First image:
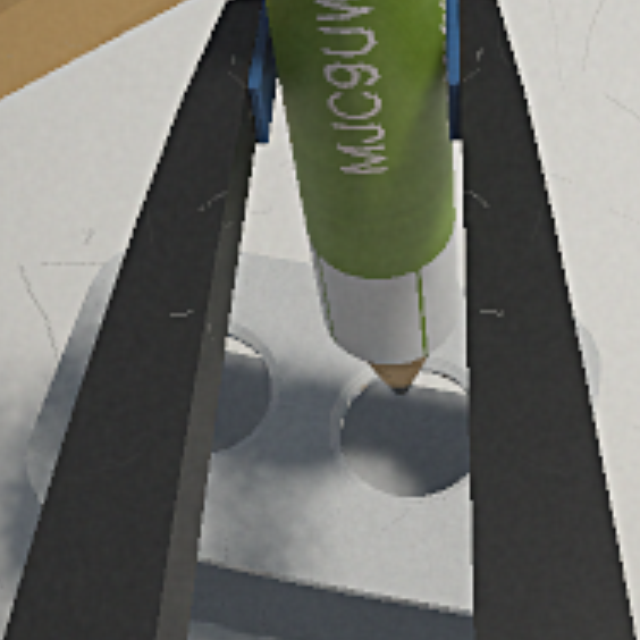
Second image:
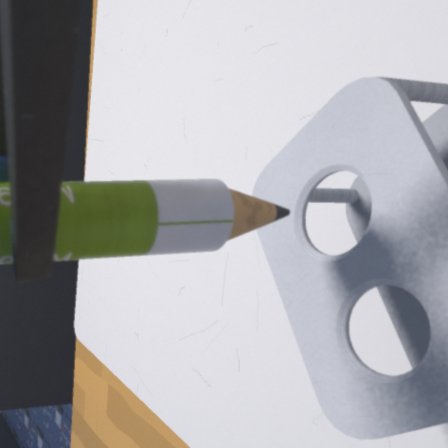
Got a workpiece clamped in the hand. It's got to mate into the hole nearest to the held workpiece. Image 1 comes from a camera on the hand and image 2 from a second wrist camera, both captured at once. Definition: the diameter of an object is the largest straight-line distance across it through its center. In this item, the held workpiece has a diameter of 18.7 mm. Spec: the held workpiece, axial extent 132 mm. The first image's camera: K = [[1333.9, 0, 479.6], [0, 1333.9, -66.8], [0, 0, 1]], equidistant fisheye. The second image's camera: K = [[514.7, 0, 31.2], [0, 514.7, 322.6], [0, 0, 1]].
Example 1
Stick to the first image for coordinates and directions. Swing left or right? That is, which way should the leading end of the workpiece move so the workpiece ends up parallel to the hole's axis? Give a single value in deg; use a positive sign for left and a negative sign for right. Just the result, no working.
0
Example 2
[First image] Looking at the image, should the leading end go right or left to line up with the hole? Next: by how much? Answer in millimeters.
1 mm right
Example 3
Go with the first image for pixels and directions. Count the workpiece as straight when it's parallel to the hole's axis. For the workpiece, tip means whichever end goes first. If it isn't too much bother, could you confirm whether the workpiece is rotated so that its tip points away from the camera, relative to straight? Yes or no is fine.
No
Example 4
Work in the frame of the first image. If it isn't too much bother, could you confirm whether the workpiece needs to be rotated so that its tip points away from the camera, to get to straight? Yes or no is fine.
Yes
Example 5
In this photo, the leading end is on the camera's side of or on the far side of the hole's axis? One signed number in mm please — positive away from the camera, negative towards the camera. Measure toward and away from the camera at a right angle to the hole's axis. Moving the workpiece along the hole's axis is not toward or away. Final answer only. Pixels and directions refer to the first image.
-1
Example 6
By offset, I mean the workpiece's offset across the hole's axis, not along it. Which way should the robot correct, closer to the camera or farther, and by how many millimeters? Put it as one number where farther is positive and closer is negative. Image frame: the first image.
+1 mm
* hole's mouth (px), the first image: (411, 427)
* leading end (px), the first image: (401, 390)
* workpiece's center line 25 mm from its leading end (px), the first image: (390, 299)
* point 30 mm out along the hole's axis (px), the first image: (401, 339)
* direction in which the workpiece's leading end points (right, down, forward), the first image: [0.01, 0.76, 0.65]
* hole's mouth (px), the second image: (330, 213)
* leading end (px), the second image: (287, 212)
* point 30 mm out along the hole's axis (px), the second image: (240, 212)
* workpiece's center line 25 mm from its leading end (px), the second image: (205, 215)
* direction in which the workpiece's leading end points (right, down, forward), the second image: [0.97, -0.09, 0.23]
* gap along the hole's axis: 16 mm
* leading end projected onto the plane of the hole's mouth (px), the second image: (334, 213)
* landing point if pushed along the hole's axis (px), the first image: (406, 433)
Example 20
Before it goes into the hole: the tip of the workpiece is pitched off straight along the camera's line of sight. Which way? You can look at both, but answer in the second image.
Toward the lens
